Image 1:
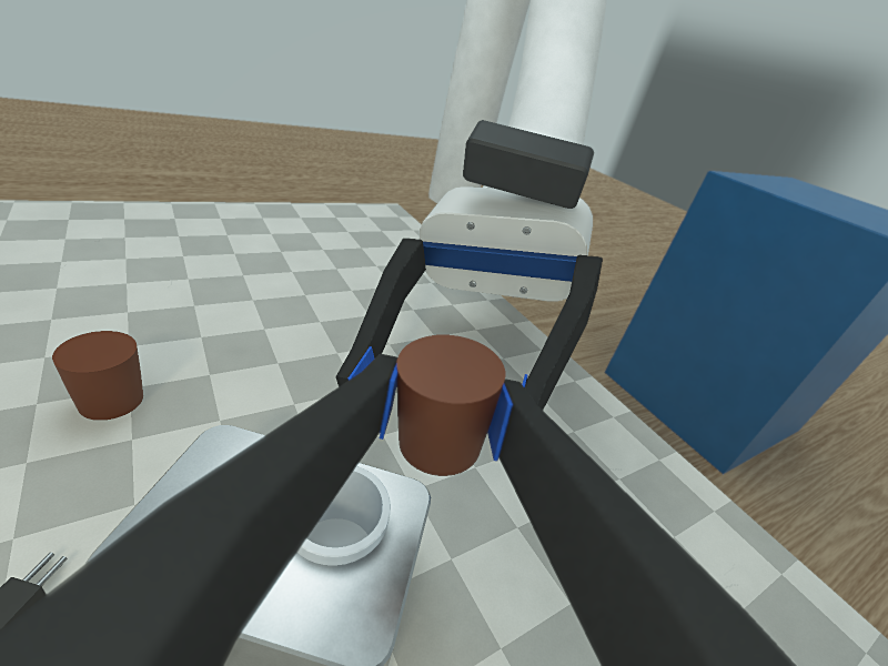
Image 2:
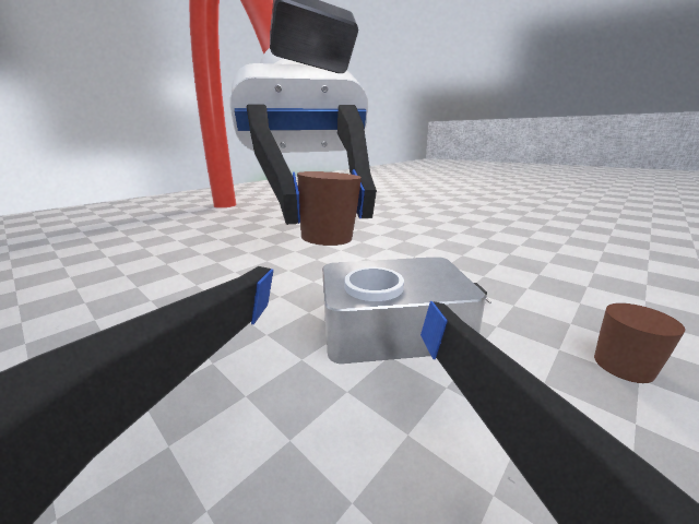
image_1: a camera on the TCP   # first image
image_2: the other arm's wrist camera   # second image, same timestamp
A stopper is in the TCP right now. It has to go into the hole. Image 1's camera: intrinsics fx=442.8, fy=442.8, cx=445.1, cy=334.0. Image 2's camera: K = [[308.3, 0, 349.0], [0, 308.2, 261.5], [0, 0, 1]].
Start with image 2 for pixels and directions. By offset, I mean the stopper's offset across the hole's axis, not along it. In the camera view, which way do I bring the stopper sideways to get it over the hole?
To the right
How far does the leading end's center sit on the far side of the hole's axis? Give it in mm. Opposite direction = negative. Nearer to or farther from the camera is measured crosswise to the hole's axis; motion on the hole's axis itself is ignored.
-15
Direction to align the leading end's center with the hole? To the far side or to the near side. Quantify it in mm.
15 mm to the far side
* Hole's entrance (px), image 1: [338, 505]
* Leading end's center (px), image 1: [440, 442]
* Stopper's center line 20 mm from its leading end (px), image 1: [446, 397]
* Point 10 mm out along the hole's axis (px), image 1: [340, 487]
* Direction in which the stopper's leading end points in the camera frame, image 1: [-0.11, 0.82, 0.56]
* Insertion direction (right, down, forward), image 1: [-0.20, 0.81, 0.55]
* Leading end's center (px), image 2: [326, 237]
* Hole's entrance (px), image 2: [374, 278]
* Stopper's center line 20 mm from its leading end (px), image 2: [328, 199]
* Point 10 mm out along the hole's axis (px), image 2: [374, 263]
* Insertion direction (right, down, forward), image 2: [0.01, 0.92, 0.39]
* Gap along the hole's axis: 32 mm
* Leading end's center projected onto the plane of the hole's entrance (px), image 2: [329, 290]
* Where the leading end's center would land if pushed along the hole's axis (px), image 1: [423, 500]
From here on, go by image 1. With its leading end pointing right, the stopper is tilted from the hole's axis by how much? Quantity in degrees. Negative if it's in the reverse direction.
5
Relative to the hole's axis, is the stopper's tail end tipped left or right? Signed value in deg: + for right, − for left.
-5
